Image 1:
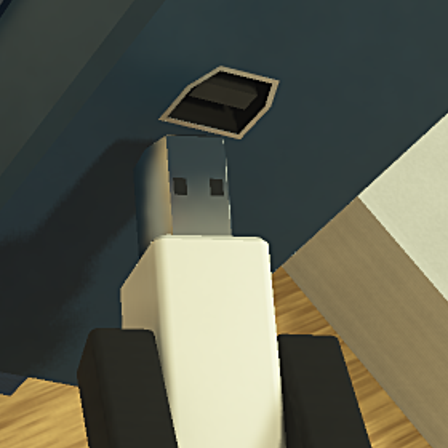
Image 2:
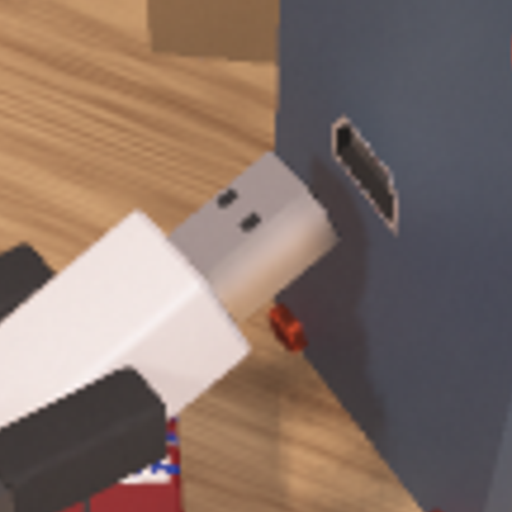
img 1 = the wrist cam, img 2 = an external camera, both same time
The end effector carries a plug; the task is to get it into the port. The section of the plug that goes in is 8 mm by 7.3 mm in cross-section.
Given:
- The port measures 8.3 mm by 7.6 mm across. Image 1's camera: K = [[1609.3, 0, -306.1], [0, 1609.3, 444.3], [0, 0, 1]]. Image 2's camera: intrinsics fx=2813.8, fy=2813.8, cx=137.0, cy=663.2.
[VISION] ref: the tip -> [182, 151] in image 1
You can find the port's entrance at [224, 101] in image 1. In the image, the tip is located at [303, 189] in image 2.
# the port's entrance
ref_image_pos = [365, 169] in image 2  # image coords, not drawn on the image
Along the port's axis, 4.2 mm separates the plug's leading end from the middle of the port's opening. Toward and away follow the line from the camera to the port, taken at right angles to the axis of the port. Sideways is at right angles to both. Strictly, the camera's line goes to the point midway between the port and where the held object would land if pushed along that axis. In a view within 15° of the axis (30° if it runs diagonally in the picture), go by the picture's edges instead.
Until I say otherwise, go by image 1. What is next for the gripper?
Swing the plug's back end 4° to the right and 11° nearer to the camera, pivoting on its tip. Twist it 16° clockwise, as seen from its back end. Shift the plug 5 mm to the right and 1 mm nearer to the camera. Then push it straight in.
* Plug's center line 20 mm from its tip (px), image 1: [197, 338]
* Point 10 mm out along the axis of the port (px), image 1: [238, 181]
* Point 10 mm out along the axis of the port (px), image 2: [268, 231]
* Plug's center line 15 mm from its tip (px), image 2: [169, 301]
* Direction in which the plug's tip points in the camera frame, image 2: [0.77, -0.64, -0.04]
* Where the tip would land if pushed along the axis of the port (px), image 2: [343, 163]
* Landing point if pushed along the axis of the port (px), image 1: [177, 118]
